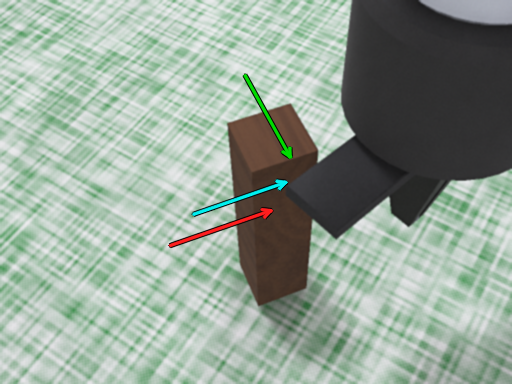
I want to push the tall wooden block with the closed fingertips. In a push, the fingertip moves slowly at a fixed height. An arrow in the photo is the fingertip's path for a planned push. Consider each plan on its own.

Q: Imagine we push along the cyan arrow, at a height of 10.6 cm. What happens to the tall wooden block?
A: It starts to tip over.

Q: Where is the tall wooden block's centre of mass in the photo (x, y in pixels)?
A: [272, 217]

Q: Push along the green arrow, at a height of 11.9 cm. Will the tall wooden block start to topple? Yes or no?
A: Yes
